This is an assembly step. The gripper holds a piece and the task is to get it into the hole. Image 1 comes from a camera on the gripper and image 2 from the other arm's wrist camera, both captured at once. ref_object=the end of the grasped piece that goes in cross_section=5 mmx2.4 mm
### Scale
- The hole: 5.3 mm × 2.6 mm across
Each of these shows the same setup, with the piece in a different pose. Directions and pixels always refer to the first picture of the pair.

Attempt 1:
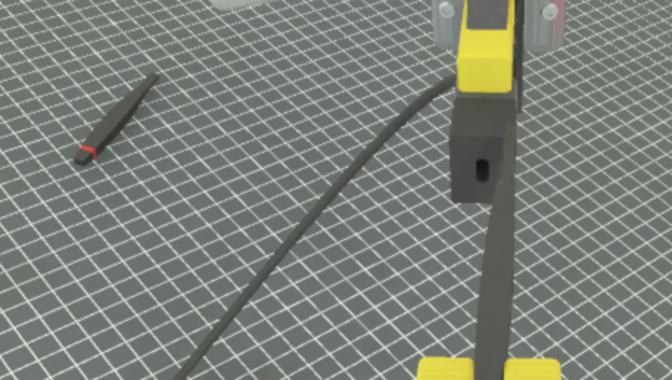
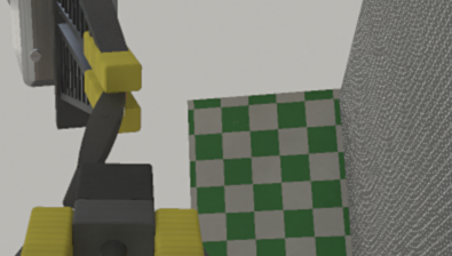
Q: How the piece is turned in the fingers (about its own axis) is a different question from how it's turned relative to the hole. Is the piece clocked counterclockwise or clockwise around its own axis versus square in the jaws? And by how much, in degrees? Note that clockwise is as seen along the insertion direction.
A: 0°
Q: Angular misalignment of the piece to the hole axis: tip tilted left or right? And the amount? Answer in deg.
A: Right, 2°
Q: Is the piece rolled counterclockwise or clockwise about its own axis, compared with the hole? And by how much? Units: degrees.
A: 0°

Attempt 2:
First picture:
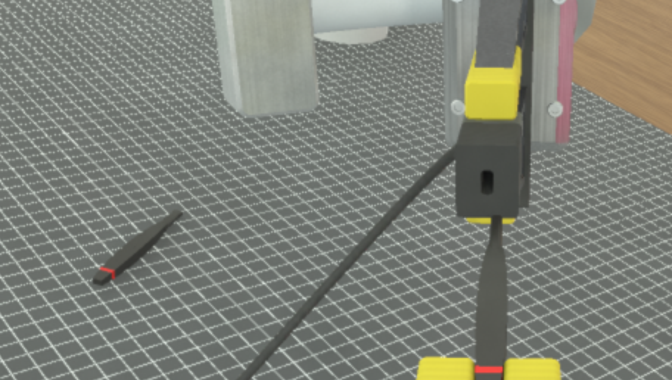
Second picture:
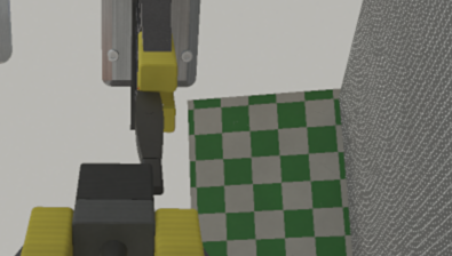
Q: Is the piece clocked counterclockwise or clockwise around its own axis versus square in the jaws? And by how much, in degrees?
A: 0°
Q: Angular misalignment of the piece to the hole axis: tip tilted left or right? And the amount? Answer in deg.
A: Left, 2°
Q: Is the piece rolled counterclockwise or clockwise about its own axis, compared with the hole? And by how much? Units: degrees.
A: 0°
